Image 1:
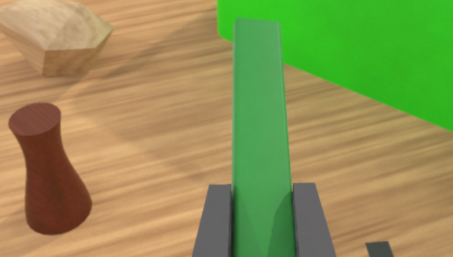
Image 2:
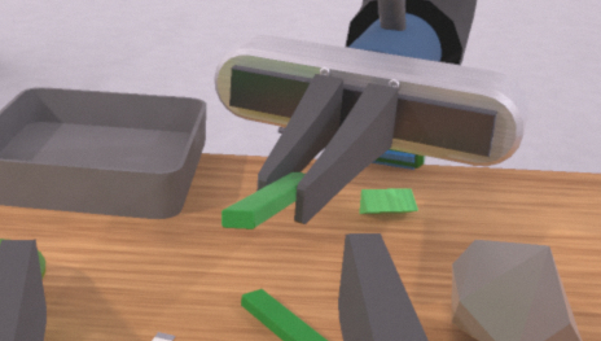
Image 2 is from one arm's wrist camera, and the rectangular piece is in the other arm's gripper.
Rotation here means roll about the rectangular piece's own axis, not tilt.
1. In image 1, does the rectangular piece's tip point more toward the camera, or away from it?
Away
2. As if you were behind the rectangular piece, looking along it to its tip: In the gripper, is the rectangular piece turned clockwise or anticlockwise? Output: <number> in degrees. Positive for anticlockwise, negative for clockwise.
-11
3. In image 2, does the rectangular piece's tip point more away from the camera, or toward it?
Toward
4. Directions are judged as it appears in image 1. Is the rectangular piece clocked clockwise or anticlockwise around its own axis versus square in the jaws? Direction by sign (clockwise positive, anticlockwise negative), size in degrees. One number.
11
